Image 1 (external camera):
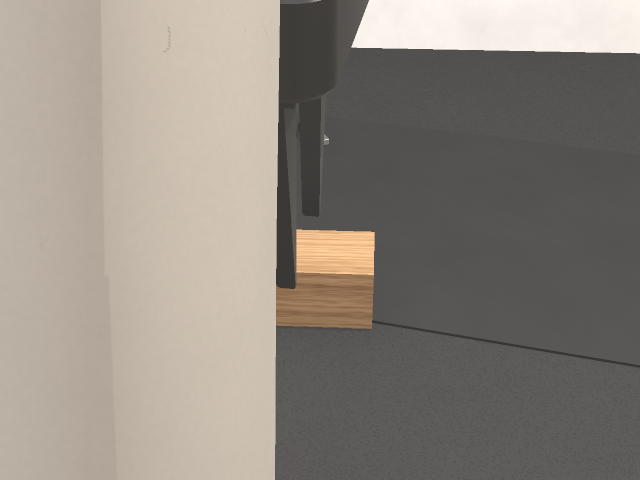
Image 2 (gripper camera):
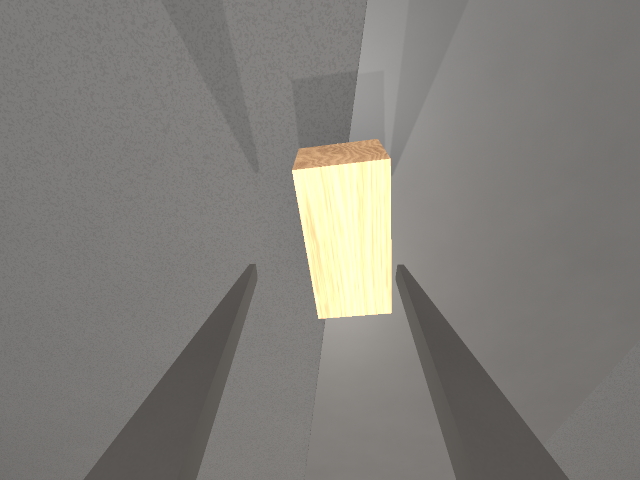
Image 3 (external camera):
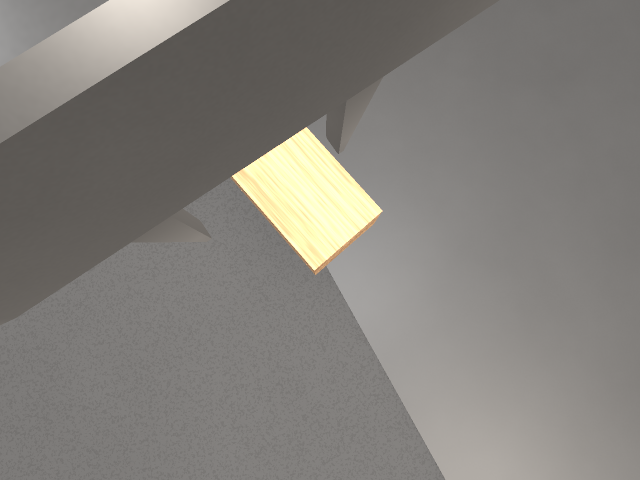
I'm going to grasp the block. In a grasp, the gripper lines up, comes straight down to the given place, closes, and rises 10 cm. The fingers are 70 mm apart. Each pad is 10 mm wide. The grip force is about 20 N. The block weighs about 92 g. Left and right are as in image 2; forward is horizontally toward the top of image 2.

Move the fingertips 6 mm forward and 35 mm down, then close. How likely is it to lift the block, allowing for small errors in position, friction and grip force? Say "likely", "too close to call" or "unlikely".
too close to call
